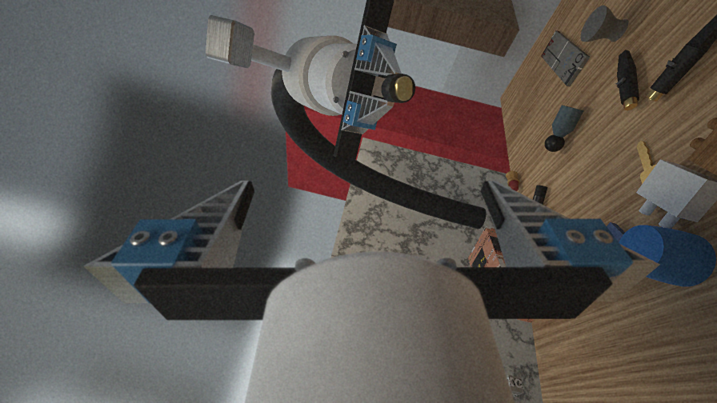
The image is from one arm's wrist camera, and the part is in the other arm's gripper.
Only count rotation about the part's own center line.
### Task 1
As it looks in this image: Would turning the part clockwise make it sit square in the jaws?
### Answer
yes
